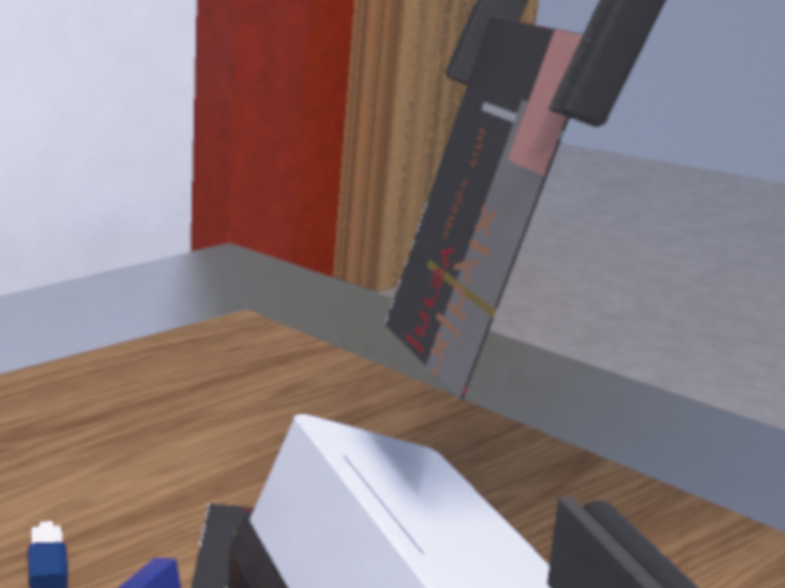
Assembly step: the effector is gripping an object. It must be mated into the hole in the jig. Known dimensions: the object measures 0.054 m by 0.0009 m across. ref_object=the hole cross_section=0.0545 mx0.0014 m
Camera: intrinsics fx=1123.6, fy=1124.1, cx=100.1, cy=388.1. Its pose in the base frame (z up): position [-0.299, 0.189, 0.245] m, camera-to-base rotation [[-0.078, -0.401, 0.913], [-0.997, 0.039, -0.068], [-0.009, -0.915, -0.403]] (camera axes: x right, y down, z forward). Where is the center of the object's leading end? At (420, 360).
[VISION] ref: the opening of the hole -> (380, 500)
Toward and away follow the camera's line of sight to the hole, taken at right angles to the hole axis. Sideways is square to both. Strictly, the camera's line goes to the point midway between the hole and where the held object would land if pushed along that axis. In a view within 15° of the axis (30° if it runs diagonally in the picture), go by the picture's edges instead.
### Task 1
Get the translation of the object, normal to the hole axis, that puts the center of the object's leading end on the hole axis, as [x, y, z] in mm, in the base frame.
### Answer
[-6.9, -3.2, -0.9]
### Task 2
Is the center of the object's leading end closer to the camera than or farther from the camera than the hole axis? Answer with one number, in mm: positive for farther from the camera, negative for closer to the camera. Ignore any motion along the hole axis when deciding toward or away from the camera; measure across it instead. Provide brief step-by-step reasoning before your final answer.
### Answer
Leading end at (420, 360), hole at (380, 500)
Gap along the axis ≈ 38.4 mm
Pushed straight in, it lands at (361, 485)
Its miss has a component of 5.4 px farther from the camera
Scale that way ≈ 1.18 px/mm
Offset = 5.4 / 1.18 = 4.6 mm
So: +4.6
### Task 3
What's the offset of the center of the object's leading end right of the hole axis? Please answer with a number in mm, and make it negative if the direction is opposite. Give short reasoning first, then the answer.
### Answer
Leading end at (420, 360), hole at (380, 500)
Gap along the axis ≈ 38.4 mm
Pushed straight in, it lands at (361, 485)
Its miss has a component of 23.4 px left
Scale that way ≈ 3.81 px/mm
Offset = 23.4 / 3.81 = 6.1 mm
So: -6.1
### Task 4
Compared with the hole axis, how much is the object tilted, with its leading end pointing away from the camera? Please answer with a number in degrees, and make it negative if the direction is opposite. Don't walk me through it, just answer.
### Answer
+3
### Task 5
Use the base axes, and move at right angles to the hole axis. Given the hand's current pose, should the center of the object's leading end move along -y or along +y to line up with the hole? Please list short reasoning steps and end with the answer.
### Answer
Move right ≈ 6.1 mm, along [-0.46, -0.84, -0.29]
Move farther from the camera ≈ -4.6 mm, along [0.89, -0.43, -0.18]
y: 6.1 × -0.84 + -4.6 × -0.43 = -3.1 mm
So: -y
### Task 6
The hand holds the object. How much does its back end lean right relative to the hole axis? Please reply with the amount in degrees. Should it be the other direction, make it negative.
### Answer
-5
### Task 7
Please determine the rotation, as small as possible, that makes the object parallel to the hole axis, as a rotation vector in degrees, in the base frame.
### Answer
[6, 1, 0]
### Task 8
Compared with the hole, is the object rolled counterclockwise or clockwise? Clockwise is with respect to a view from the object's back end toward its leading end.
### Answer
clockwise
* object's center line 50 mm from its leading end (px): (486, 174)
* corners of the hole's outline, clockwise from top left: (342, 455), (346, 456), (424, 552), (419, 551)
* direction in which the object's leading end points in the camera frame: [-0.23, 0.91, 0.36]
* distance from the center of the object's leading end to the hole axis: 7.6 mm
